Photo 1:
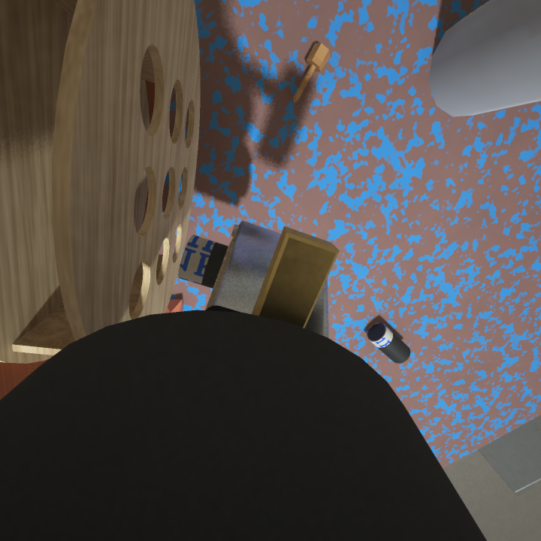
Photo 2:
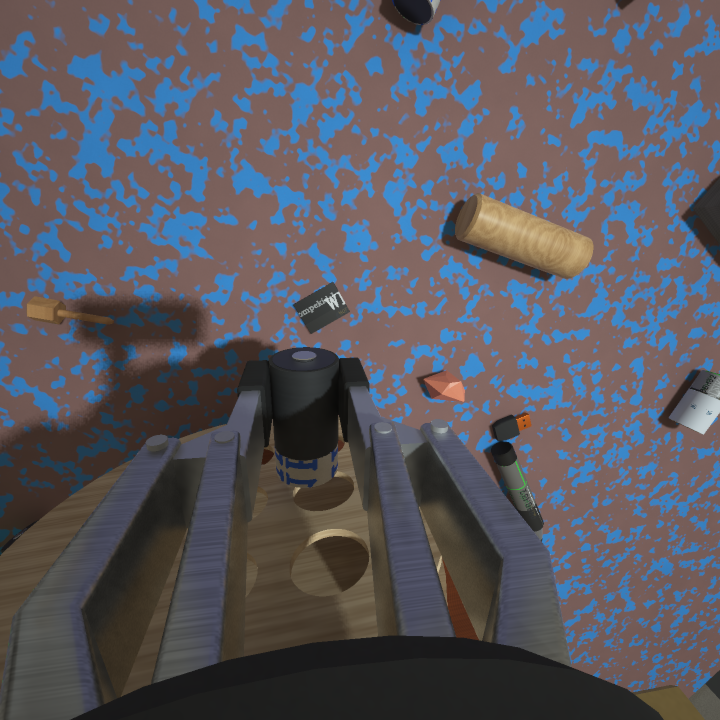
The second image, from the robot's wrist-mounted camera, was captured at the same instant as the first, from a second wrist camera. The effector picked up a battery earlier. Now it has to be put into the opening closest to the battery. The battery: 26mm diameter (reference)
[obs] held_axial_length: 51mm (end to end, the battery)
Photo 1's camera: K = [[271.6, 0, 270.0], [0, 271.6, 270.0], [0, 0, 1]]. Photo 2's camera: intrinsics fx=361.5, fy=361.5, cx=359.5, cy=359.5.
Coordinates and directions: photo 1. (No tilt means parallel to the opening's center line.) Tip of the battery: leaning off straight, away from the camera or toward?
Away
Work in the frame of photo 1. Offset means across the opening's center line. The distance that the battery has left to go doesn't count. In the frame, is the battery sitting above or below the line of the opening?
Above
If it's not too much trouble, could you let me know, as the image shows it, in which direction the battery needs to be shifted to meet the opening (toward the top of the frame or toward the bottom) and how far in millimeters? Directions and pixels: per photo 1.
Toward the bottom of the frame, 5.0 mm
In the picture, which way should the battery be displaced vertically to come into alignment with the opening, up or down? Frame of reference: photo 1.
Down
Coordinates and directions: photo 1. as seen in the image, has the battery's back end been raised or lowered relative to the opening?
it's been lowered.
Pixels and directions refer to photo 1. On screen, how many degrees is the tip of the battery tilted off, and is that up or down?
8.4°, up
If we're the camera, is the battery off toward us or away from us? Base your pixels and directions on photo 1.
toward us
